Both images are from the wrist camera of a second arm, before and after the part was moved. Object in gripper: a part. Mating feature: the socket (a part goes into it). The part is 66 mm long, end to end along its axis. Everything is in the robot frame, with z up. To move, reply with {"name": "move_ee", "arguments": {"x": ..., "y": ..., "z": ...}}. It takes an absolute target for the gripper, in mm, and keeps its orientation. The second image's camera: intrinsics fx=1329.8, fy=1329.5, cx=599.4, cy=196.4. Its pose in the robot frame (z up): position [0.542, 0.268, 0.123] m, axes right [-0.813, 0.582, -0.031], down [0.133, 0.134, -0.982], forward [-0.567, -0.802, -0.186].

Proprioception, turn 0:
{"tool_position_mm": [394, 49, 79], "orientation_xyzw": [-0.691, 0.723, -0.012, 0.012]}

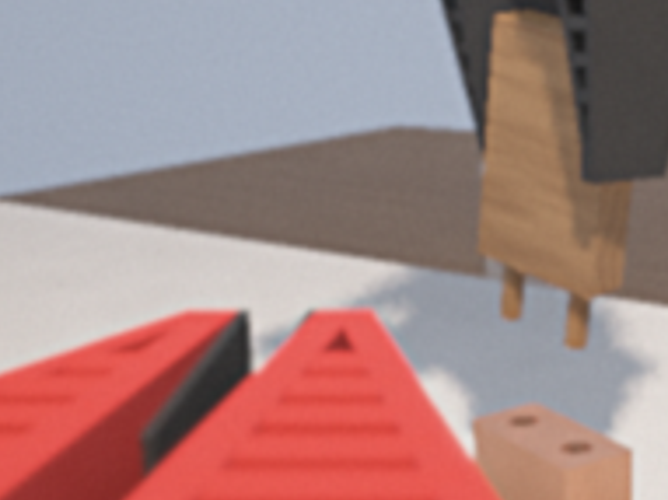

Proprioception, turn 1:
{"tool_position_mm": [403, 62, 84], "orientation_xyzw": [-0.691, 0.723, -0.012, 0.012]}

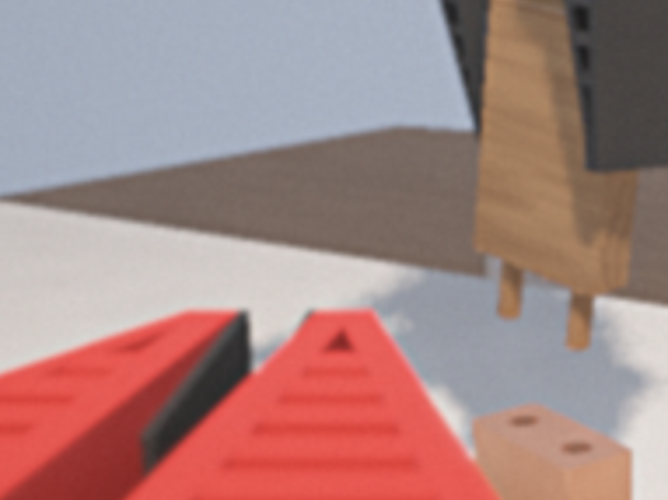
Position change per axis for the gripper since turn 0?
[9, 13, 5]

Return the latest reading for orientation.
[-0.691, 0.723, -0.012, 0.012]

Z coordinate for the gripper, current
84

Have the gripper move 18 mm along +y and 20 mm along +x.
{"name": "move_ee", "arguments": {"x": 423, "y": 80, "z": 84}}
